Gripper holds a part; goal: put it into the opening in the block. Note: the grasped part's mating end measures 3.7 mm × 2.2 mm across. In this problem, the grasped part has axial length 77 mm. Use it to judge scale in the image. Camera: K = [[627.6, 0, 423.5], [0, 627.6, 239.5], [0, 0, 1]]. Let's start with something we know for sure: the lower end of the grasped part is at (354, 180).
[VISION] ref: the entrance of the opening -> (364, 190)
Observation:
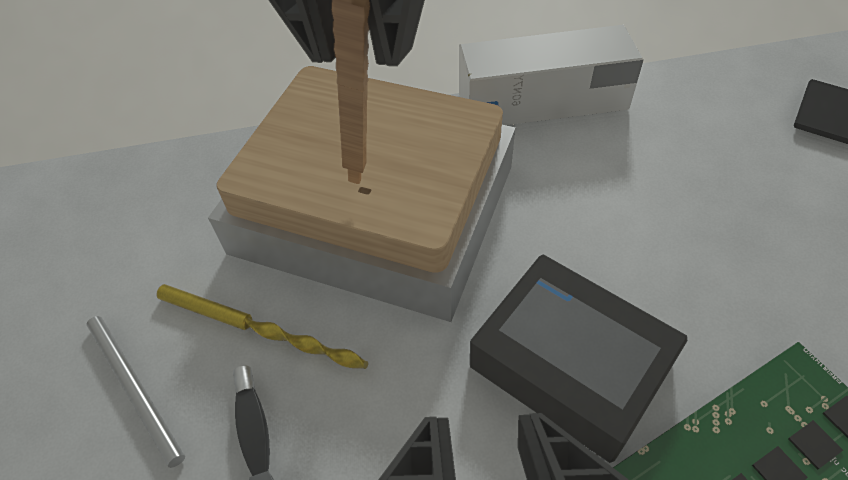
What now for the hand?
Swing the part's tail end 4 deg left and 17 deg farther from the camera, pivoting on its tip. Turn it 5 deg clockwise, as seen from its tail end. Move the part 0.0025 m right and 0.0012 m farther from the camera. Then slide it straight in.
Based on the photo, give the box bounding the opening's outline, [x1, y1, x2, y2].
[357, 186, 371, 194]
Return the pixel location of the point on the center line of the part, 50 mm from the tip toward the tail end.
(352, 81)
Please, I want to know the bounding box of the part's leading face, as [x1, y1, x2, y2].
[348, 176, 360, 184]
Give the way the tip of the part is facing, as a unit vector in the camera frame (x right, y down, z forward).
[-0.09, 0.36, 0.93]
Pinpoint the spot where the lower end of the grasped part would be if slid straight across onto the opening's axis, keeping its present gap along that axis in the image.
(362, 176)
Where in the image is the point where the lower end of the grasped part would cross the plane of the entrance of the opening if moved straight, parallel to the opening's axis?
(357, 195)
